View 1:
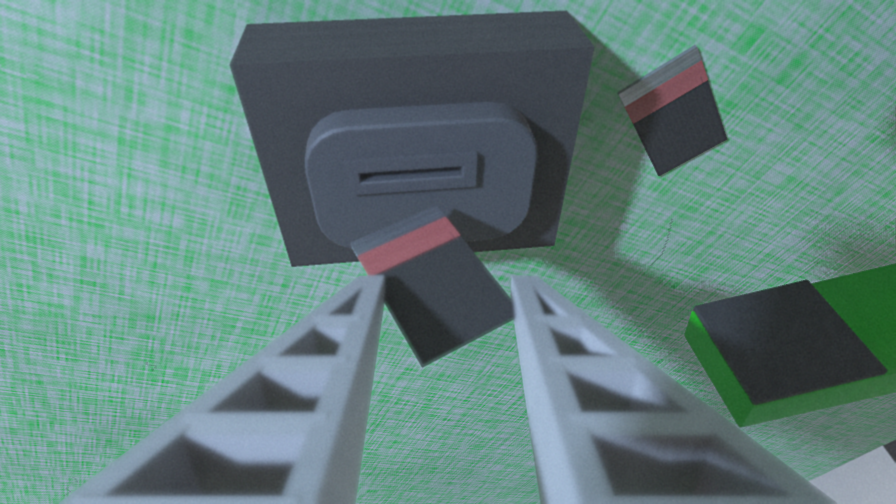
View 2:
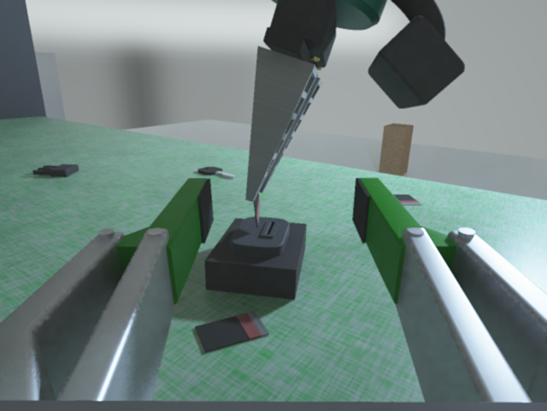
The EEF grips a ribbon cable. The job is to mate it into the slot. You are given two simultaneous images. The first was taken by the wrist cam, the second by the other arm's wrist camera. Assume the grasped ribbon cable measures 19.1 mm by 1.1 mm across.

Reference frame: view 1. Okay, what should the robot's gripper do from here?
Swing the ribbon cable's rear end 22° left, pivoting on its leading end. Twist it 6° clockwise, as seen from its rear end. Move the ribbon cable 4 mm right and 8 mm towards the camera. Then slide it straight in.

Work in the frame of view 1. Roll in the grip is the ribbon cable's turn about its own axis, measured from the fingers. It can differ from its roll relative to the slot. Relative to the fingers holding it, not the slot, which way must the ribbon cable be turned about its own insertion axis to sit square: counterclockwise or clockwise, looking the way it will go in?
Clockwise
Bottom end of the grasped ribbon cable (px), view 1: (394, 225)
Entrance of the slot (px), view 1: (411, 175)
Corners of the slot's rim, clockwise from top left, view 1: (359, 174), (462, 167), (462, 176), (360, 183)
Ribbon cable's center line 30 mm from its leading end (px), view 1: (470, 334)
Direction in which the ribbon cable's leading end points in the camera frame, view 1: [-0.48, -0.63, 0.61]
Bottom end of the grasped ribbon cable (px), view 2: (258, 216)
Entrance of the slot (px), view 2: (270, 227)
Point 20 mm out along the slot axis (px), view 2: (270, 197)
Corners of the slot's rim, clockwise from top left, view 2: (271, 221), (274, 221), (269, 234), (265, 234)
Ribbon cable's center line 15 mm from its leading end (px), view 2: (256, 198)
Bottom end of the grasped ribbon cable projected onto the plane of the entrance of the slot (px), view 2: (258, 224)
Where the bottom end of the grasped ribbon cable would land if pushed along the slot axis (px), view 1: (393, 209)

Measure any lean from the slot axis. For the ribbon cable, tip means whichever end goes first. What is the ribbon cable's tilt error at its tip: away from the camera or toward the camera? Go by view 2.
The tip is off by 22° away from the camera.
